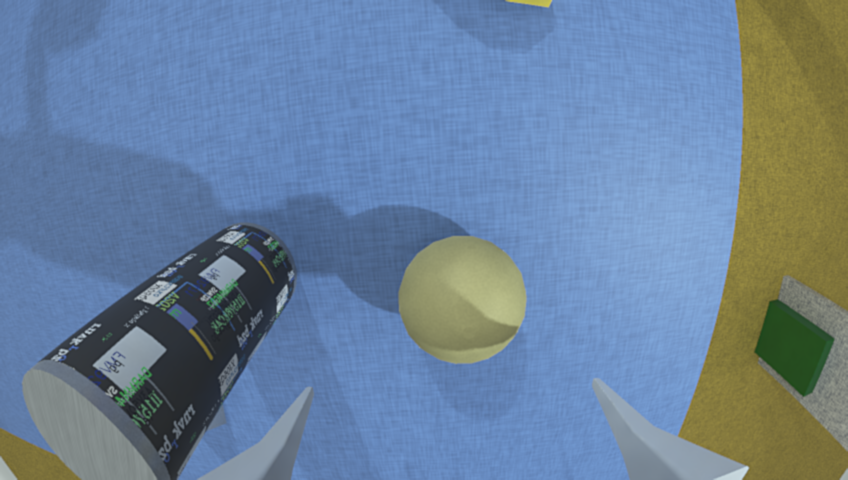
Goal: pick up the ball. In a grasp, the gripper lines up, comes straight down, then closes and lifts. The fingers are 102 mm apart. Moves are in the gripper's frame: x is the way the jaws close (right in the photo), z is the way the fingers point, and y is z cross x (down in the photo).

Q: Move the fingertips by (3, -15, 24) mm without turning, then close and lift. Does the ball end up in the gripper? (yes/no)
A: no
